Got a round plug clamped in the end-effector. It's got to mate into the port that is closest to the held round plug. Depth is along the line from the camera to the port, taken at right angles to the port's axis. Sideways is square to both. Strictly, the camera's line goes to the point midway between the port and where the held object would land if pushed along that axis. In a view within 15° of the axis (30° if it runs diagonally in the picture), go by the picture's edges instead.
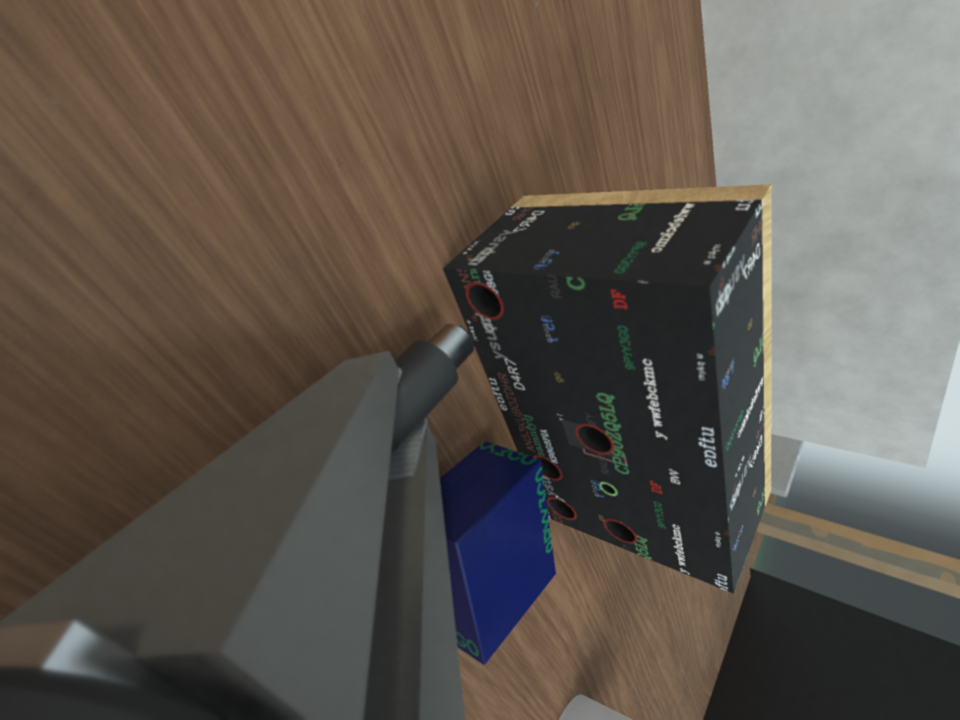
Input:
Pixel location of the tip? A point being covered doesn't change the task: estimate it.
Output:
(461, 335)

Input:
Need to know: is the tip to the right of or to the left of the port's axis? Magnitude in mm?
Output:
Right, 2.5 mm

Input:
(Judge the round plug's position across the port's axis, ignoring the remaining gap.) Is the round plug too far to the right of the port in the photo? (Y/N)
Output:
Y

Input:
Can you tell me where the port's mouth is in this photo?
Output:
(484, 301)

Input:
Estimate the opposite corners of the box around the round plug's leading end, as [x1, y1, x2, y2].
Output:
[450, 325, 472, 346]

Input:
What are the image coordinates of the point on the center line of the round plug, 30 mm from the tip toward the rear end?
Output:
(399, 399)

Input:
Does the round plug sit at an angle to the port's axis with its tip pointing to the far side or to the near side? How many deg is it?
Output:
Far side, 0.4°

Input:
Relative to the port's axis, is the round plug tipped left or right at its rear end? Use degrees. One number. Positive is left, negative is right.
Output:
0.4

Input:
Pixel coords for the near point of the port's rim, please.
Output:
(493, 292)

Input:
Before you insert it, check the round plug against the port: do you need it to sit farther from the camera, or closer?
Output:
Closer
